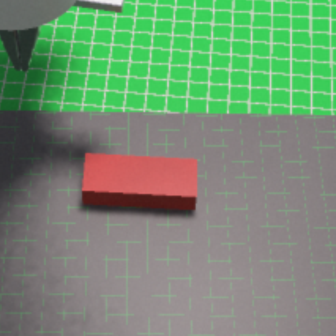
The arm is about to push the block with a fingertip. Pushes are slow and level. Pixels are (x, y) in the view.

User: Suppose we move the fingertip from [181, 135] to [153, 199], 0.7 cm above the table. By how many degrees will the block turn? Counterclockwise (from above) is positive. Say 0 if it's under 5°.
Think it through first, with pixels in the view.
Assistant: In the view, it goes mostly down.
The center of mass is at [140, 181].
The push's line passes right of the center of mass.
Pushing down, right of the center of mass, turns it clockwise.
Answer: -40
